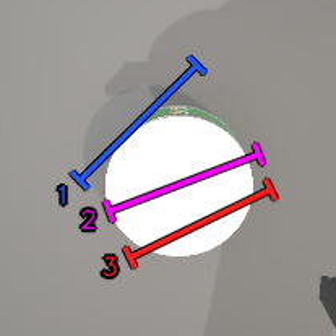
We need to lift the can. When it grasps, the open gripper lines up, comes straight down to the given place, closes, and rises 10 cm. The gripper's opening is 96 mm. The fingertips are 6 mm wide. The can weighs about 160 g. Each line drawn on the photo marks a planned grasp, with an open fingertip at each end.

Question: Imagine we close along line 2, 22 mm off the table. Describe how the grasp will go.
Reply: It's held firmly, and lifts cleanly.
